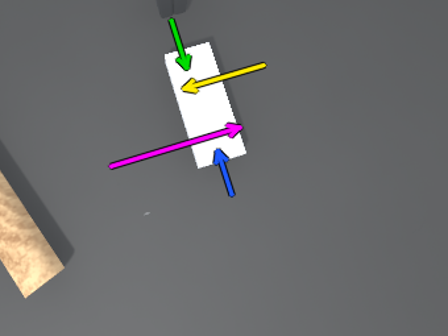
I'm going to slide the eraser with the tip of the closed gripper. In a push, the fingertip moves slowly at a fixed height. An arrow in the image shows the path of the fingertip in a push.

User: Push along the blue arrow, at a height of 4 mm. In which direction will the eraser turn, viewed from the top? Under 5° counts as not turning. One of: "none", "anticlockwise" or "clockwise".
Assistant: none
